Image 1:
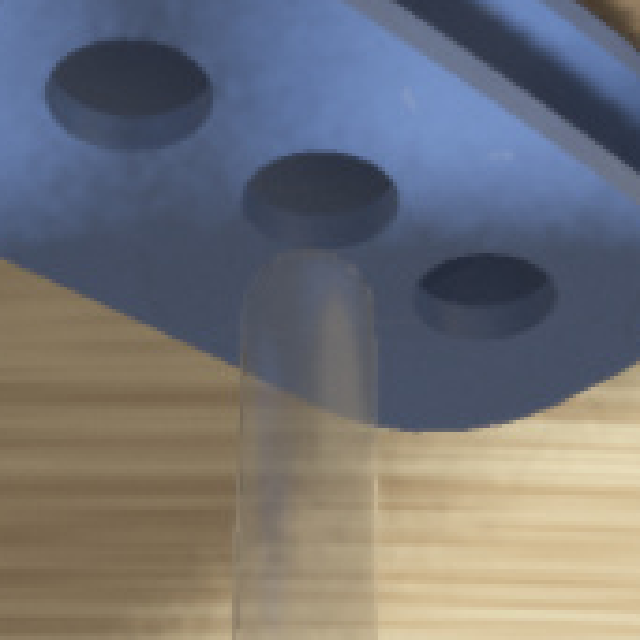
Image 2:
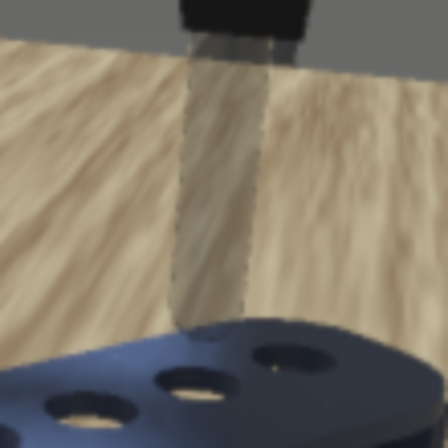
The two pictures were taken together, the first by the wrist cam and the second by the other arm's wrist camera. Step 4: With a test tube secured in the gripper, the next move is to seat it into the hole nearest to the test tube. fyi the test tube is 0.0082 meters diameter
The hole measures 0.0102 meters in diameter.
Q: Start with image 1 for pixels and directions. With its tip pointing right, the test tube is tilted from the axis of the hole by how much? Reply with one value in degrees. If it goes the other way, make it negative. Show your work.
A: Tip at (308, 265)
20 mm back along its center line: (306, 534)
If it were straight, that would be at (309, 534)
The difference has a component of 2.8 px left
At about 17.43 px/mm, that's 2.8 / 17.43 = 0.2 mm
Its rear end leans asin(0.2 / 20) = 1° that way, so its tip points right
=> 1
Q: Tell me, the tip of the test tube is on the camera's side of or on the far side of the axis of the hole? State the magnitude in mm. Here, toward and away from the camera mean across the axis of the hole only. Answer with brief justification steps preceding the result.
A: Image 1: tip at (308, 265), hole at (320, 202)
Image 2: tip at (203, 339), hole at (198, 382)
Let g be the gap along the axis, d the offset away from image 1's camera, and s the offset to the right in image 1
s ≈ -0.8 mm
In image 1 it looks 4.1 mm out along the axis: 0.76 g + 0.65 d = 4.1
In image 2 it looks 0.1 mm across the axis (right is positive): 1.0 d + 0.06 s = 0.1
Solving: g = 5.3 mm, d = 0.1 mm
=> Far side, 0.1 mm
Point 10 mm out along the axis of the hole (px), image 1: (321, 322)
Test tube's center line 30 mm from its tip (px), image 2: (229, 59)
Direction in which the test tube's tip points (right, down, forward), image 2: [-0.07, 0.89, 0.45]
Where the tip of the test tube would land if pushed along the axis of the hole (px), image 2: (198, 385)
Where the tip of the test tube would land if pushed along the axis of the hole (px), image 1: (308, 203)
